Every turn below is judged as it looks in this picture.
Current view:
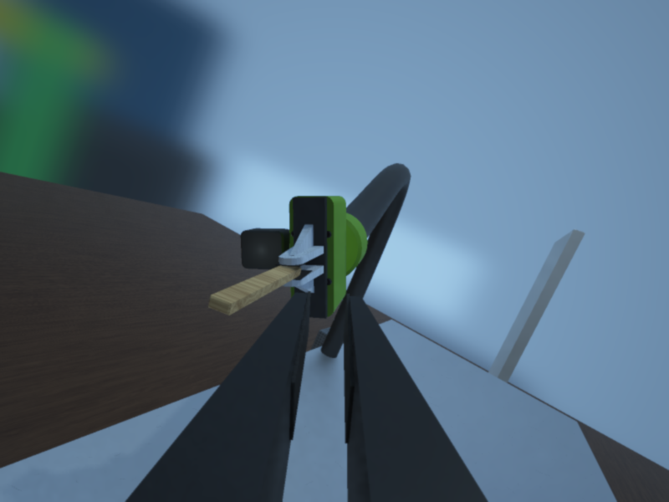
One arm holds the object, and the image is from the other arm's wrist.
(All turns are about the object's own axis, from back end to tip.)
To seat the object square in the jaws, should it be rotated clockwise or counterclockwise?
Counterclockwise

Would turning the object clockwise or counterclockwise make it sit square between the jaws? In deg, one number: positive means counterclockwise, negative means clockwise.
16
